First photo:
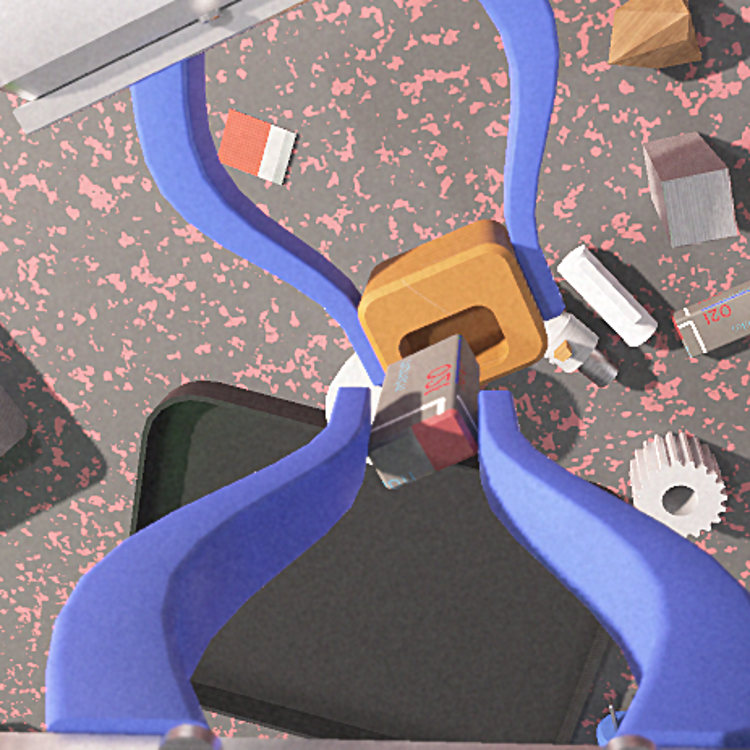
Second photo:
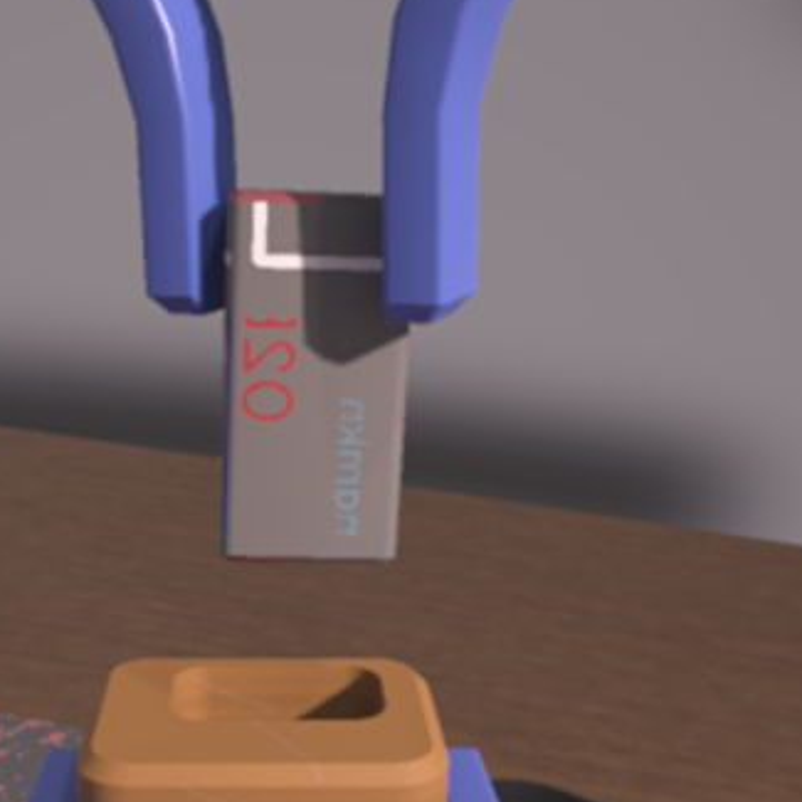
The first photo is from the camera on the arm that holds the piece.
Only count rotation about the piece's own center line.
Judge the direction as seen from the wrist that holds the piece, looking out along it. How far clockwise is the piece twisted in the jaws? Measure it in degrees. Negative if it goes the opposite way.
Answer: -29.1
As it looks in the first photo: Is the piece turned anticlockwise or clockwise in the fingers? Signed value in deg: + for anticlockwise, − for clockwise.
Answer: 29.1
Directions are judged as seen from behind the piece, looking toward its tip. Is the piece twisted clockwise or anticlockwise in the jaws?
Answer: anticlockwise
